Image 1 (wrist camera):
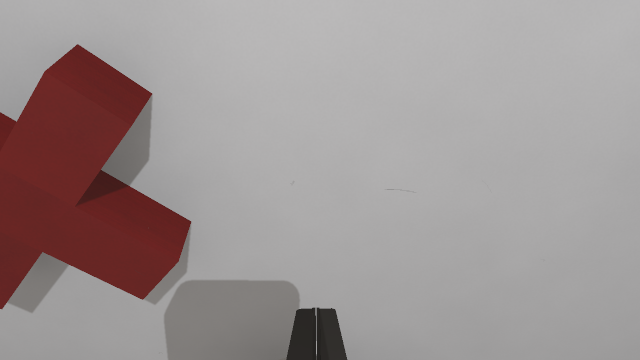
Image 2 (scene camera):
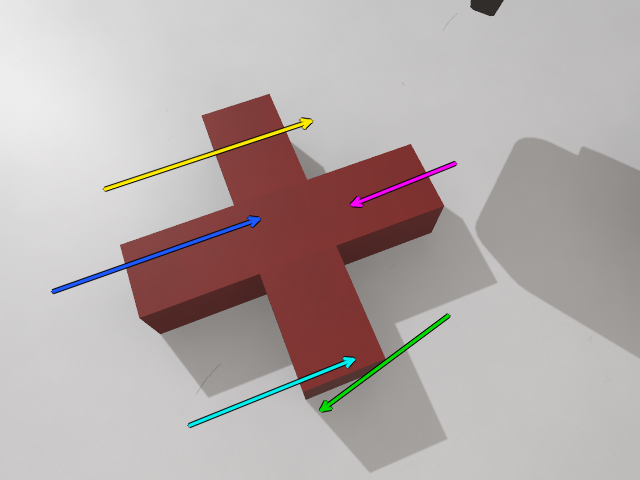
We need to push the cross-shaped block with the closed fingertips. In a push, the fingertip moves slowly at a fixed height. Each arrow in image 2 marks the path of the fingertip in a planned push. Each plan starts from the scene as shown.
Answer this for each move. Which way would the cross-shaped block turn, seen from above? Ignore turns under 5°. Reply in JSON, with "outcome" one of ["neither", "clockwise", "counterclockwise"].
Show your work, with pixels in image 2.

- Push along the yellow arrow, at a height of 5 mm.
Center of mass: [286, 238]
Path: [105, 189] to [310, 121]
Looking along the push, its line passes 44 mm left of the center of mass.
Pushing on the left turns it clockwise.
Answer: {"outcome": "clockwise"}

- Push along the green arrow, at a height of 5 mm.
Center of mass: [286, 238]
Path: [448, 315] to [321, 409]
Looking along the push, its line passes 51 mm left of the center of mass.
Pushing on the left turns it clockwise.
Answer: {"outcome": "clockwise"}
